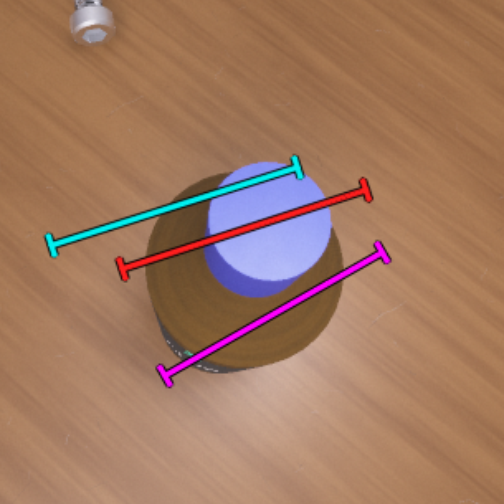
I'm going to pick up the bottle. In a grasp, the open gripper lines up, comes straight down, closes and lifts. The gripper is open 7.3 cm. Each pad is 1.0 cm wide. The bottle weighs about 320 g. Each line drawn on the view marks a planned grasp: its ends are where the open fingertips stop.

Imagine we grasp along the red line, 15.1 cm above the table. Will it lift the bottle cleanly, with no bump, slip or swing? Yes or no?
Yes
